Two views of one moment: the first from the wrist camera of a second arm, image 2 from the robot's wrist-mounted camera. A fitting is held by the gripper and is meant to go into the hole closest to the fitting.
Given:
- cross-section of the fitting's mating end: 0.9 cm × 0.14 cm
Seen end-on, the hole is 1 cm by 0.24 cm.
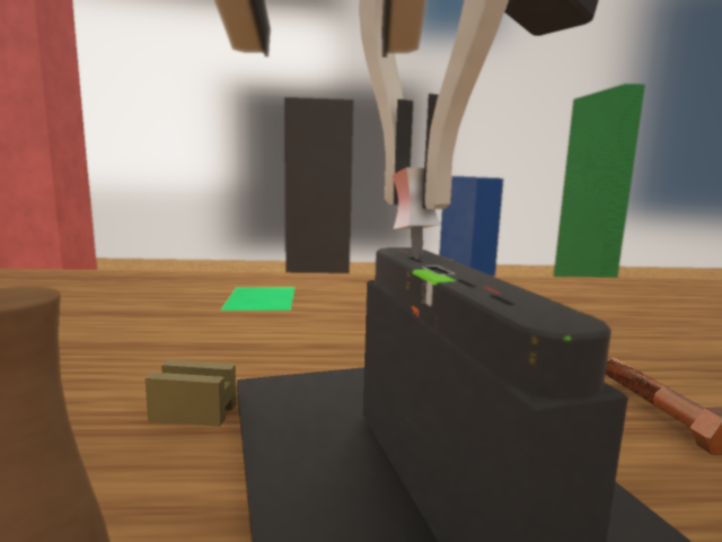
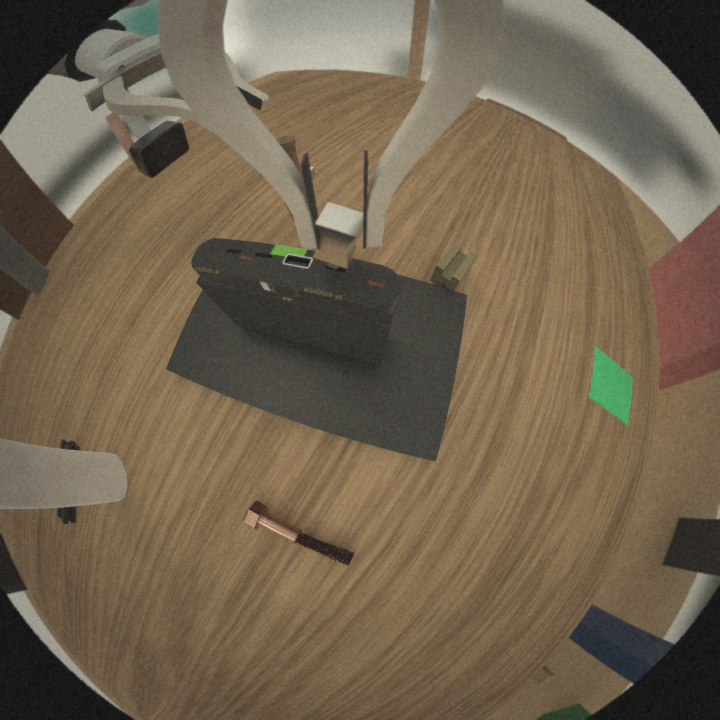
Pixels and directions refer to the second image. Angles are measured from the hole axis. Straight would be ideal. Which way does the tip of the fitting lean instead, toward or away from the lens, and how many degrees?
Away from the lens, 5°
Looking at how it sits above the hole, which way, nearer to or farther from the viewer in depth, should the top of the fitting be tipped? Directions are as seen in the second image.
Away from the viewer
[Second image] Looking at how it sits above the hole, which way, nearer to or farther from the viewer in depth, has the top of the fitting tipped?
Toward the viewer
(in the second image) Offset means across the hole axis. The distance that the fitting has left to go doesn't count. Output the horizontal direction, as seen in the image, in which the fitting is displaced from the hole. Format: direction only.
left
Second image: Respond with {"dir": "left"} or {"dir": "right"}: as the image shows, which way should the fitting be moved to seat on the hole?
{"dir": "right"}
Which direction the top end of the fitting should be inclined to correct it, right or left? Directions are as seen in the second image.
It should be inclined to the left.
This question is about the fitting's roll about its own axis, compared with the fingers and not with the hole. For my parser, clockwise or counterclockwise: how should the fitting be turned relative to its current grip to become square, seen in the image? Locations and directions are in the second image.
counterclockwise
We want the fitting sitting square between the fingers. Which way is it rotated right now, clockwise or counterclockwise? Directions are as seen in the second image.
Right now it's rotated clockwise, by 17°.
